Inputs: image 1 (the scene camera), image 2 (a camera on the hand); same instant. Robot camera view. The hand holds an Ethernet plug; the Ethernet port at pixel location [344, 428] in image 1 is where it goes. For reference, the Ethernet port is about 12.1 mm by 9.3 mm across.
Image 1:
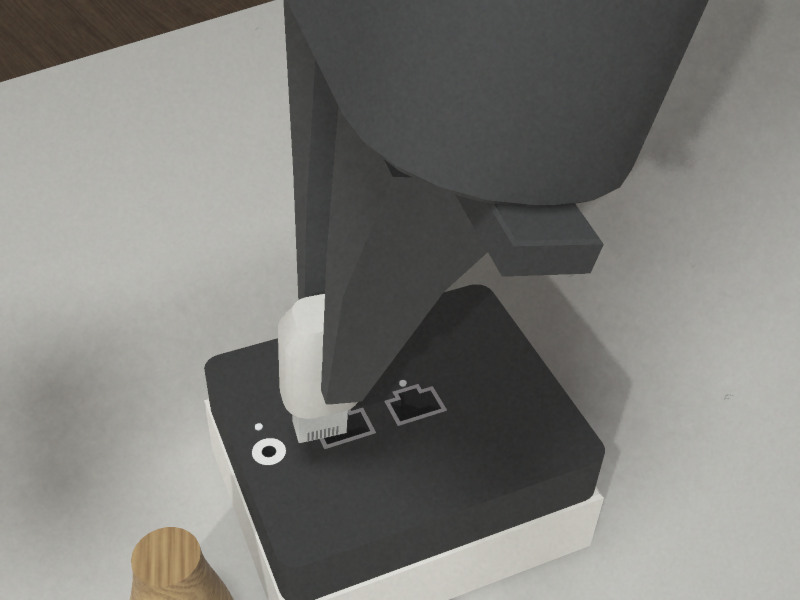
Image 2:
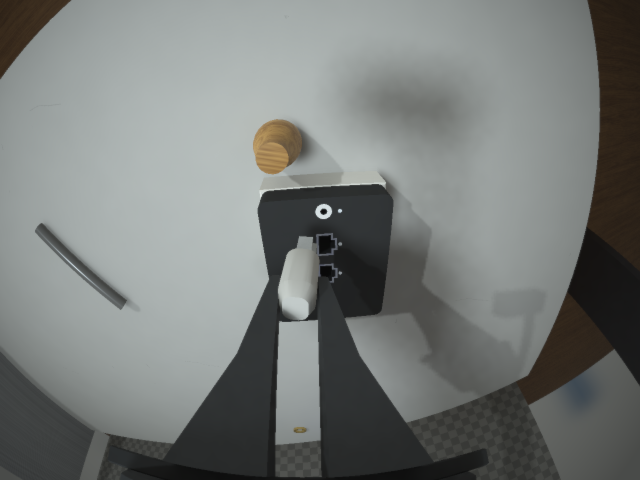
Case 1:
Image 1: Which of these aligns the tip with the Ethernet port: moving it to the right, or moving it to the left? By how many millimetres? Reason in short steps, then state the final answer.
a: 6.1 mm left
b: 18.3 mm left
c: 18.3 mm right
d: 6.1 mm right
Tip at (319, 427), Ethernet port at (344, 428)
Gap along the axis ≈ 16.7 mm
Pushed straight in, it lands at (321, 470)
Its miss has a component of 24.1 px to the left
Scale that way ≈ 3.92 px/mm
Offset = 24.1 / 3.92 = 6.1 mm
Answer: d

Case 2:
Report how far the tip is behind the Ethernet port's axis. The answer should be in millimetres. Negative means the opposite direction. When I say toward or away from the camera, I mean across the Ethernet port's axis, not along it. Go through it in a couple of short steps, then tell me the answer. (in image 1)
Image 1: tip at (319, 427), Ethernet port at (344, 428)
Image 2: tip at (305, 246), Ethernet port at (325, 244)
Let g be the gap along the axis, d the offset away from image 1's camera, and s the offset to the right in image 1
s ≈ -6.2 mm
In image 1 it looks 0.3 mm out along the axis: 0.63 g + 0.77 d + 0.01 s = 0.3
In image 2 it looks -9.4 mm across the axis (right is positive): 0.91 d - 0.42 s = -9.4
Solving: g = 16.7 mm, d = -13.2 mm
Answer: -13.2

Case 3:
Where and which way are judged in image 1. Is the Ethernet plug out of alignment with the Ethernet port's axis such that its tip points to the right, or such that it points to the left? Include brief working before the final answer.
Tip at (319, 427)
30 mm back along its center line: (321, 350)
If it were straight, that would be at (315, 339)
The difference has a component of 5.4 px to the right
At about 4.62 px/mm, that's 5.4 / 4.62 = 1.2 mm
Its rear end leans asin(1.2 / 30) = 2° that way, so its tip points to the left
Answer: Left

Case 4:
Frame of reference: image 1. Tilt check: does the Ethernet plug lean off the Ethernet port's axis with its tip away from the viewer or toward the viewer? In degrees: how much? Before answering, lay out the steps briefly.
If it were straight, the Ethernet plug would be seen about 40° from end-on
It's seen about 33° from end-on
Its rear end leans 40 - 33 = 7° toward the viewer, so its tip points away from the viewer
Answer: 7° away

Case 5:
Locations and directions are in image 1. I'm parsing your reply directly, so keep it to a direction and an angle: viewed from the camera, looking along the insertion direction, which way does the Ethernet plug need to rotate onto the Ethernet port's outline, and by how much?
counterclockwise 6°

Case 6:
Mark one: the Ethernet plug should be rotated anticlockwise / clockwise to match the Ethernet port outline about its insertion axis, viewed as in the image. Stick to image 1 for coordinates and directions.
anticlockwise
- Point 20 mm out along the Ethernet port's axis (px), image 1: (343, 376)
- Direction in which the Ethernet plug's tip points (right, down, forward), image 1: [-0.07, 0.65, 0.76]
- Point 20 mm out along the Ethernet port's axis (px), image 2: (328, 265)
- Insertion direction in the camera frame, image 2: [-0.05, -0.51, 0.86]
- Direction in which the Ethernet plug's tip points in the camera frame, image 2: [0.06, -0.52, 0.85]
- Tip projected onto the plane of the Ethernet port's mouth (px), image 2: (305, 230)

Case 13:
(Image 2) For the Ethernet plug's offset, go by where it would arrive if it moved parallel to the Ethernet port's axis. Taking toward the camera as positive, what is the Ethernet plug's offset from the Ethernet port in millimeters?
10.5 mm

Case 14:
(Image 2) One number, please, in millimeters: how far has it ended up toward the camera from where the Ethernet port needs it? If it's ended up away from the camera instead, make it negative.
+10.5 mm
